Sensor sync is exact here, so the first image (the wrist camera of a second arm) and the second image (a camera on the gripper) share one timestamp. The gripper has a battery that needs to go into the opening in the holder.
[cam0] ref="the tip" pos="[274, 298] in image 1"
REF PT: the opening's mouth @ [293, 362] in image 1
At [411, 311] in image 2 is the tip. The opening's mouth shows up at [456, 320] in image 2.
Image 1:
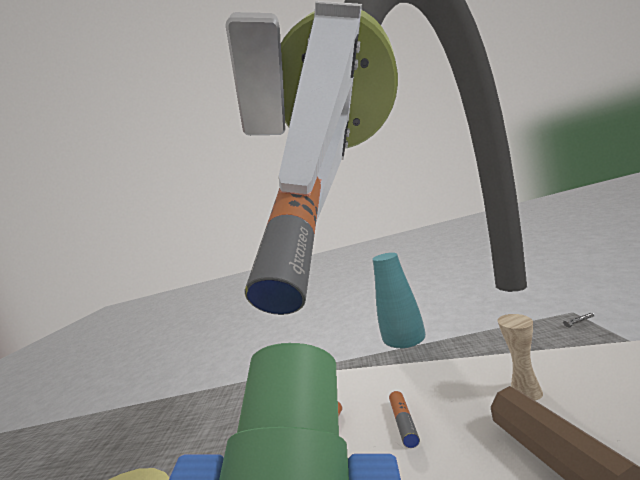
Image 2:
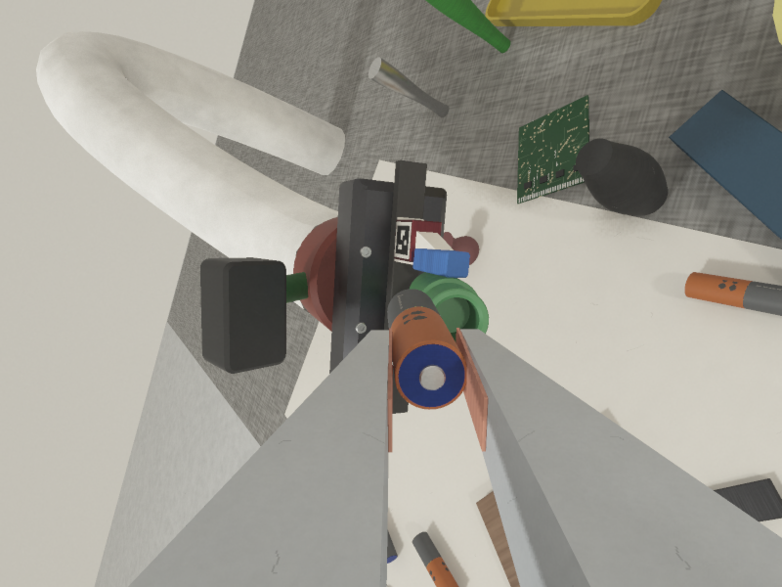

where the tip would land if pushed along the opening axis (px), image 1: [270, 329]
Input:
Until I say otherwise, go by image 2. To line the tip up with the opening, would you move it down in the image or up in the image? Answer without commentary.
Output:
down
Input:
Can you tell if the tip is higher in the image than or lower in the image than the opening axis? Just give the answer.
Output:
higher
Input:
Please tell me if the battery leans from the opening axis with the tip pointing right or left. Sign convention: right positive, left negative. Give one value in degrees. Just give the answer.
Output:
0
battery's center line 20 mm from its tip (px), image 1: [288, 240]
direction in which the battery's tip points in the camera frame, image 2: [-0.04, -0.21, 0.98]
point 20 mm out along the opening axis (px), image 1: [298, 296]
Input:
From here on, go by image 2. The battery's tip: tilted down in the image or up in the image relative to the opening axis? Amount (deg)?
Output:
4° up
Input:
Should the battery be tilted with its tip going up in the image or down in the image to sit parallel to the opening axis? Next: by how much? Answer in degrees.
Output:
4° down
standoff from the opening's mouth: 8 mm
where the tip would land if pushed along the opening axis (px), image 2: [408, 307]
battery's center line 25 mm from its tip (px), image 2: [419, 337]
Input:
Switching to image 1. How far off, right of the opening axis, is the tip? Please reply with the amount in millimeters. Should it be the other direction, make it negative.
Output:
-6
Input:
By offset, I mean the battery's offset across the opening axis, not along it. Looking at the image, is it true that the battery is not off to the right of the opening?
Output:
Yes
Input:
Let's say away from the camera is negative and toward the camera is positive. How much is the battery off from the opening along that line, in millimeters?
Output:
+15 mm
